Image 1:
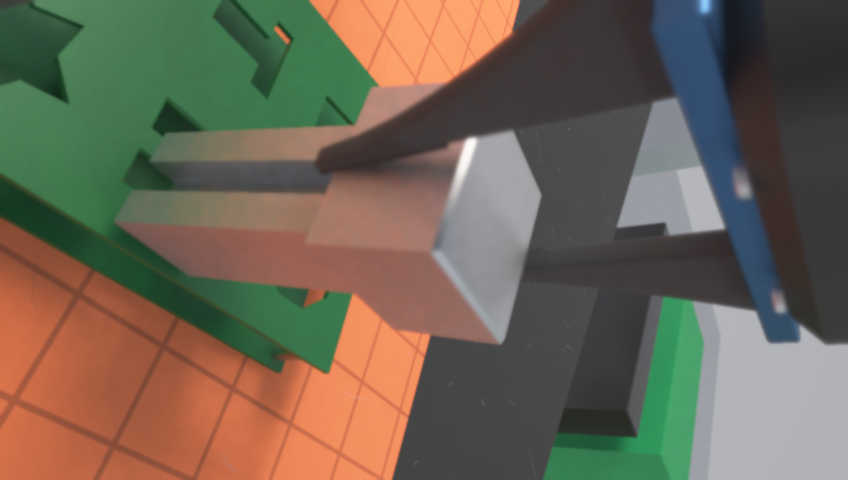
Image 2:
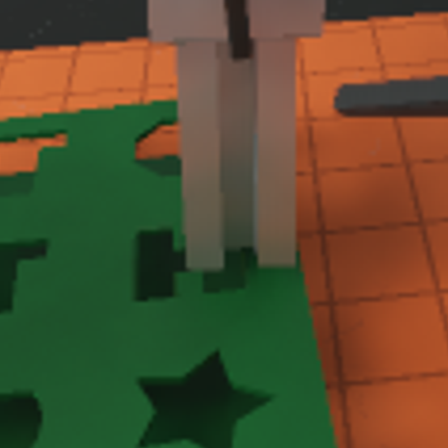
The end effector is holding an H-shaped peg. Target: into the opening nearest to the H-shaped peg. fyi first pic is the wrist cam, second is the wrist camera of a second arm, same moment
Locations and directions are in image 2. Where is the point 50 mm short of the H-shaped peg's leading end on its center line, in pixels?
(233, 68)

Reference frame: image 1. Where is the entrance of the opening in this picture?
(187, 170)

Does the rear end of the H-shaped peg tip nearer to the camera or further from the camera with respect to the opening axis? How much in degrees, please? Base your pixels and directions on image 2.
Further, 8°

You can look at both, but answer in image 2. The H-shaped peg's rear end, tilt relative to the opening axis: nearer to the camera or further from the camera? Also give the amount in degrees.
Further, 8°

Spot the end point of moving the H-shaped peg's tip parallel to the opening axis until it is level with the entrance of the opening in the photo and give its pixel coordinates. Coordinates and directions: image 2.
(239, 253)

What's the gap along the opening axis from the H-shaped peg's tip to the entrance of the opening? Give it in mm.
5.2 mm

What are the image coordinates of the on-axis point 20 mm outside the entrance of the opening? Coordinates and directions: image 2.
(178, 201)

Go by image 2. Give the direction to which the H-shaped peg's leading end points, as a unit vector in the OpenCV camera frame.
[-0.01, 0.93, 0.37]

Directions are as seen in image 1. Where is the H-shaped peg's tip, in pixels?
(177, 206)

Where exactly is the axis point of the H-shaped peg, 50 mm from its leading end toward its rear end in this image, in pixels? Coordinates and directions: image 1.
(326, 211)

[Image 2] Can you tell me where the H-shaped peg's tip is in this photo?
(237, 238)

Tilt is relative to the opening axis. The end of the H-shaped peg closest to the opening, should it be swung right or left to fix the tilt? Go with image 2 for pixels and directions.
It should be swung right.

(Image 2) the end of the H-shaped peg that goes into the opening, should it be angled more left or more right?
right

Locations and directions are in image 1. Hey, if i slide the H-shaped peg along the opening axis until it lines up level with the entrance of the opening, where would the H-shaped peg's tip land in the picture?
(165, 208)

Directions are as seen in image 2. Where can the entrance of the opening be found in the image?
(188, 257)
